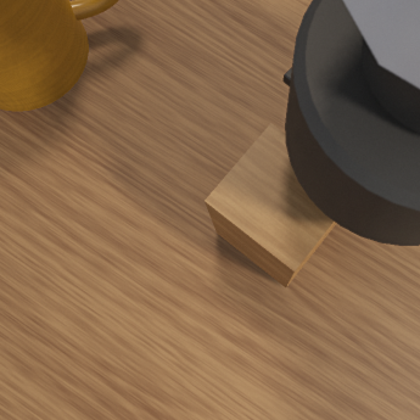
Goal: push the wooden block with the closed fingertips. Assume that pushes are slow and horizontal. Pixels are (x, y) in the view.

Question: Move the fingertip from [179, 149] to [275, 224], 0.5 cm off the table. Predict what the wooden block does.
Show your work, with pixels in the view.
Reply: In the view, it goes mostly right.
The center of mass is at [279, 213]. Projected to the push's height, it's at [277, 226].
The push's line passes through the center of mass.
Pushing right, through the center of mass, slides it with almost no turn.
Answer: It slides along with almost no turn.
